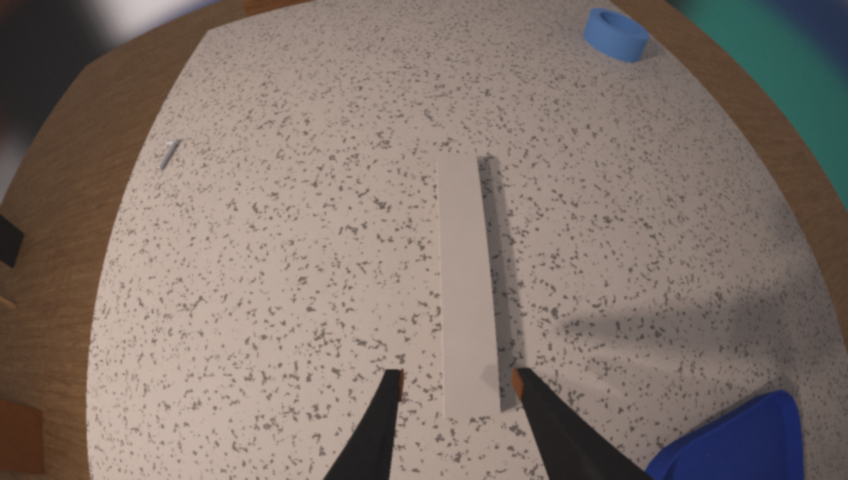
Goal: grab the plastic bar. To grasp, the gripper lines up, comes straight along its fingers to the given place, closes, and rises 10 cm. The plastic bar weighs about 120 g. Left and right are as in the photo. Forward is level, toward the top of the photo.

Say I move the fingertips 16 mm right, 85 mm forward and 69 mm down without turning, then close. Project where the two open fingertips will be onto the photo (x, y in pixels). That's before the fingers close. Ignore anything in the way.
(433, 269) and (501, 269)

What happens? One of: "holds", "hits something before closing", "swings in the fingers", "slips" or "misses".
holds
